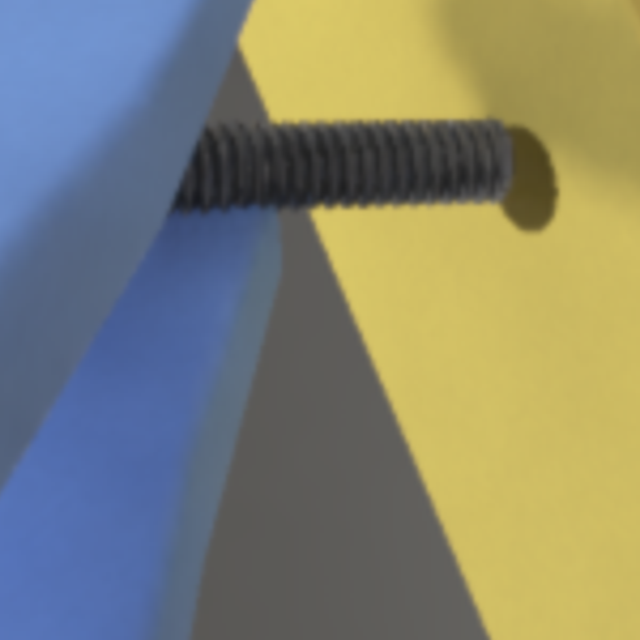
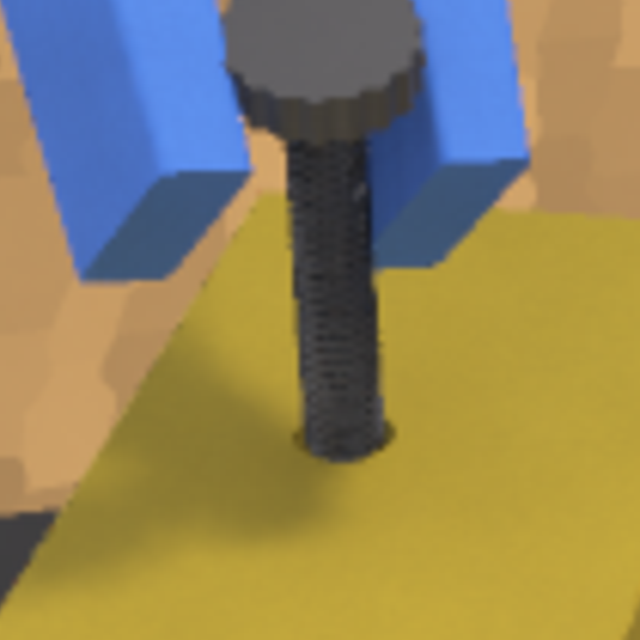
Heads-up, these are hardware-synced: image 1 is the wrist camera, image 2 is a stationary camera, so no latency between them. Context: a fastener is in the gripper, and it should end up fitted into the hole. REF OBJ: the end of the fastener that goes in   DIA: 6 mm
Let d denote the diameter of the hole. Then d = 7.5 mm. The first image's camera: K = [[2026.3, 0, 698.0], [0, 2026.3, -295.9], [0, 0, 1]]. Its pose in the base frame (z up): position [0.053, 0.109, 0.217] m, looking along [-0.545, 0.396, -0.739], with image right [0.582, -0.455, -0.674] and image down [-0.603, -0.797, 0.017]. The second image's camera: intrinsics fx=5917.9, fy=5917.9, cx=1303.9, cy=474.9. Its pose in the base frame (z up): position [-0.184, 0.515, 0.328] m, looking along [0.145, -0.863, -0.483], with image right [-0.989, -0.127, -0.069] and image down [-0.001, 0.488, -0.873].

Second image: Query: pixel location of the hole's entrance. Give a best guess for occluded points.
(344, 435)
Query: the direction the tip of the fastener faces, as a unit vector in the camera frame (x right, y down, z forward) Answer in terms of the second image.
[-0.07, 0.70, 0.71]
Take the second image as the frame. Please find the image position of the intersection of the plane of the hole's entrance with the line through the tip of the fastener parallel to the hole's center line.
(345, 448)
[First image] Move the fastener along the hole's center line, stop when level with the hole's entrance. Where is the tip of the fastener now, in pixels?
(507, 158)
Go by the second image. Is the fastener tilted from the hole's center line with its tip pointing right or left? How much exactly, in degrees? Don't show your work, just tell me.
Left, 0.4 degrees
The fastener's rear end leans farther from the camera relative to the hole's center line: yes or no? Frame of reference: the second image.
No
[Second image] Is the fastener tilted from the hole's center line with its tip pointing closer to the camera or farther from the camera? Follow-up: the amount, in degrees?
Farther, 16.3 degrees
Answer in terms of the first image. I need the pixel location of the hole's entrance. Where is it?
(523, 178)
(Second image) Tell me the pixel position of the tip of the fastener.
(344, 437)
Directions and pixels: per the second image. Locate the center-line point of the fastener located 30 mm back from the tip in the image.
(325, 138)
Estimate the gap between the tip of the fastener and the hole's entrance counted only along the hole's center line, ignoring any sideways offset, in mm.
0.9 mm
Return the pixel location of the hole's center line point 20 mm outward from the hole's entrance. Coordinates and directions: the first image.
(271, 253)
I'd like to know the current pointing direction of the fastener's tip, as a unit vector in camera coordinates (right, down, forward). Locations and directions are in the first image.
[0.86, 0.09, 0.50]
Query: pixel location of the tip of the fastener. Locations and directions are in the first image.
(497, 160)
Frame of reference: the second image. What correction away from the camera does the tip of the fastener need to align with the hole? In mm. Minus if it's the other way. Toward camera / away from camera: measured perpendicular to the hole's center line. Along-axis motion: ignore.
2.0
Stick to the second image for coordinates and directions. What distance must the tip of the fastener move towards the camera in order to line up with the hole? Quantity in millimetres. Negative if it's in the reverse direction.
-2.0
